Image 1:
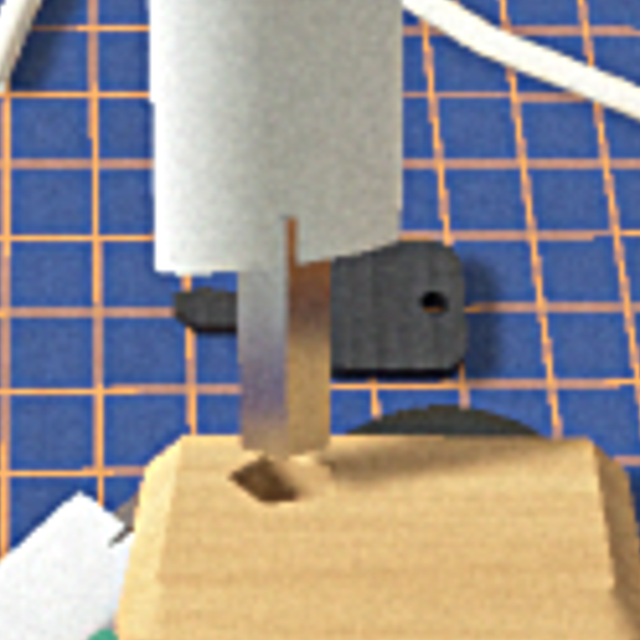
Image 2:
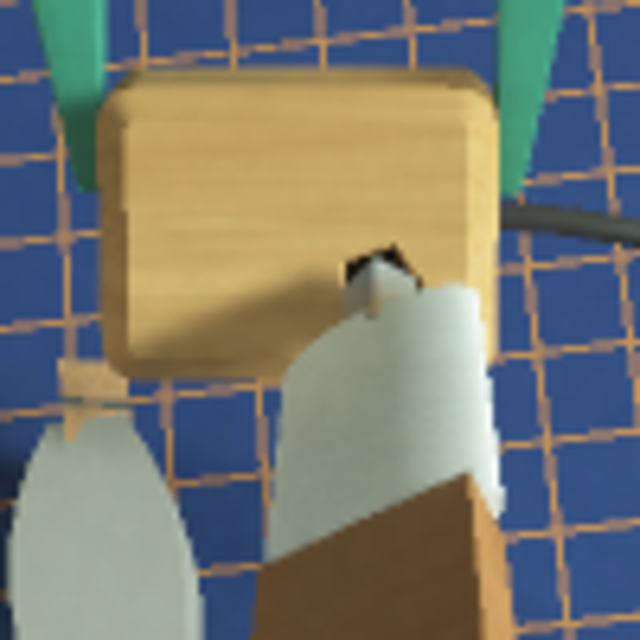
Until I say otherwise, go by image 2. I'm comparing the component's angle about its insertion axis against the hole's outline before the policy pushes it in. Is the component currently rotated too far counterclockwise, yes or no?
Yes.
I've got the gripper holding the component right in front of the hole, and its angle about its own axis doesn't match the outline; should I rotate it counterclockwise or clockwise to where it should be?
Rotate it 26° clockwise.
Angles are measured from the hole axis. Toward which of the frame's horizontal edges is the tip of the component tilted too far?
Toward the top edge
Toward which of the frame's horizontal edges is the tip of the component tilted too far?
Toward the top edge
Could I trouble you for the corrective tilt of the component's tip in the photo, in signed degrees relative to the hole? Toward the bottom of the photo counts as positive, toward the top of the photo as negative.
+5°
